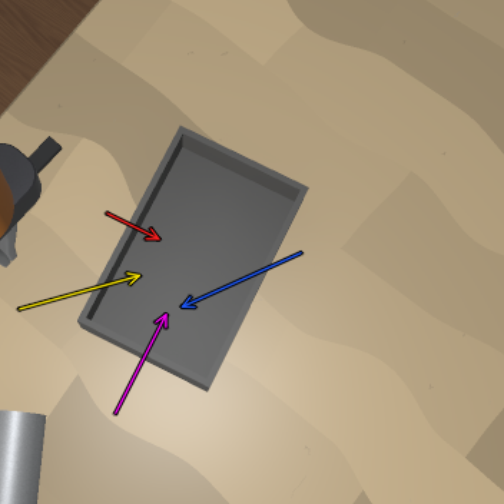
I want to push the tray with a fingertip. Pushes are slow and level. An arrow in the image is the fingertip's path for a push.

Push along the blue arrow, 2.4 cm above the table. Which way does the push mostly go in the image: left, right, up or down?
left

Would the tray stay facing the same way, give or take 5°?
No
